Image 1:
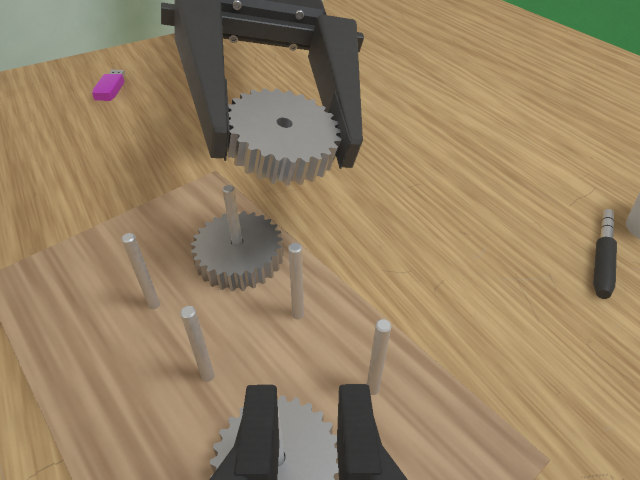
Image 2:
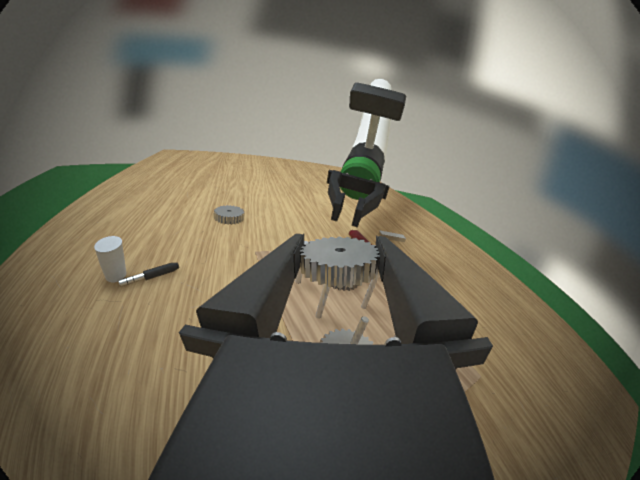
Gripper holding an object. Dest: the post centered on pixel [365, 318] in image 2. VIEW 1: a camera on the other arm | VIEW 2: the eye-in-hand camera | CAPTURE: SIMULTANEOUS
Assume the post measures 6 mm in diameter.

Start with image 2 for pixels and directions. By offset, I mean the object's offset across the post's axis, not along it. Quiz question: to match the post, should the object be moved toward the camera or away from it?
Toward it
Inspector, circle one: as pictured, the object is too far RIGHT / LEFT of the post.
Left
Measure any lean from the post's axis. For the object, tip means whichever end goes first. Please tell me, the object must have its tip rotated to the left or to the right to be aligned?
To the left.
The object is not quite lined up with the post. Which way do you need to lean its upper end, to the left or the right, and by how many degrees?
To the right, 13°
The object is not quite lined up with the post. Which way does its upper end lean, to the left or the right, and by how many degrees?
To the left, 13°
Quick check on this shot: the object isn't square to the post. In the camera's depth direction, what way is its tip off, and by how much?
Toward the camera, 3°
